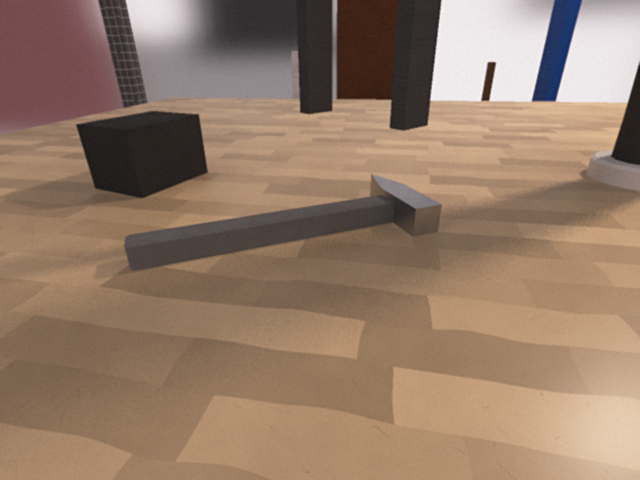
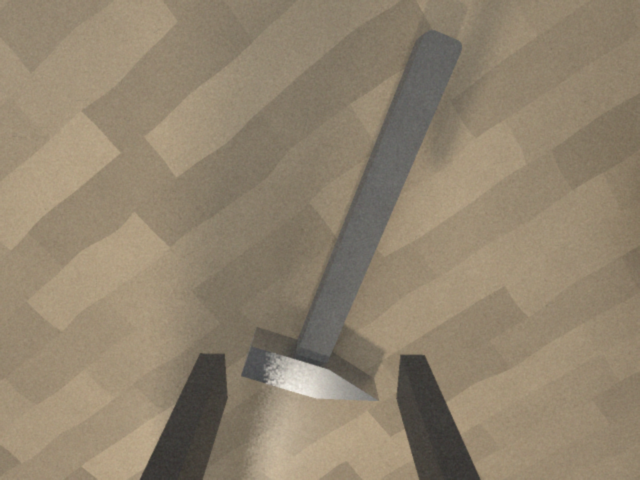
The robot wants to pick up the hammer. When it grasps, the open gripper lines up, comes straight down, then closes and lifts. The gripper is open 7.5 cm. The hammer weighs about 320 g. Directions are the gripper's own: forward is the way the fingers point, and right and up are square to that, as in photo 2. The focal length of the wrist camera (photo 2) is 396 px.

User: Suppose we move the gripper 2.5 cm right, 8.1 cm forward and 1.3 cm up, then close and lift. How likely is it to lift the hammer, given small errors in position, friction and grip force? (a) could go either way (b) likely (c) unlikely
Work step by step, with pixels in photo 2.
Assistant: Open fingertips: [293, 275] and [413, 276]
Their height above the table: 0.3 cm
Way in: clear.
The fingers overlap it by 1.4 cm from their tips.
Width at the pads: 3.1 cm
Once gripped, the pads press on it head-on.
Weight: about 320 g
Center of mass: [309, 349], 5.1 cm horizontally from the middle of where it's gripped
The pads can hold that.
Answer: b

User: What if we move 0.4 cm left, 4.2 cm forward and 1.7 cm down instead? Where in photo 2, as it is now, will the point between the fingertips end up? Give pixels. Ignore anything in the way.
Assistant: [304, 353]

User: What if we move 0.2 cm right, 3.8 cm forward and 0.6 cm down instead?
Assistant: [316, 340]

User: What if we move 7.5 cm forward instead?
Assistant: [313, 298]

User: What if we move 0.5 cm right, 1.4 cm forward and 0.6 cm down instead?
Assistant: [322, 368]
